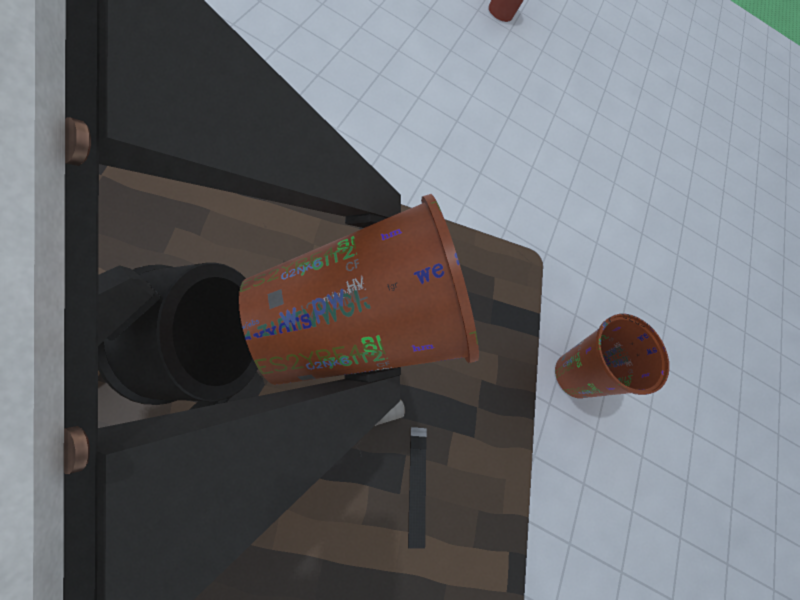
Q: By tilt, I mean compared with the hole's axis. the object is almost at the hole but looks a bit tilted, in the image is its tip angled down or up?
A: its tip is angled down.
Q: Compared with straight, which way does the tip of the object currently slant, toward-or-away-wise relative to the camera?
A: Toward the camera
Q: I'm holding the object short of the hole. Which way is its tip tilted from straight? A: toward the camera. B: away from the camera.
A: A
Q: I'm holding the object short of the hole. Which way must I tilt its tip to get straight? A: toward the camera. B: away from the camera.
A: B
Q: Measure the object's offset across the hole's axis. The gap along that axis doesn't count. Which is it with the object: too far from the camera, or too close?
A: Too close to the camera, 3 mm.
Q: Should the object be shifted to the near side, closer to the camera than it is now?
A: No
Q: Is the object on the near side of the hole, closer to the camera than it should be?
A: Yes
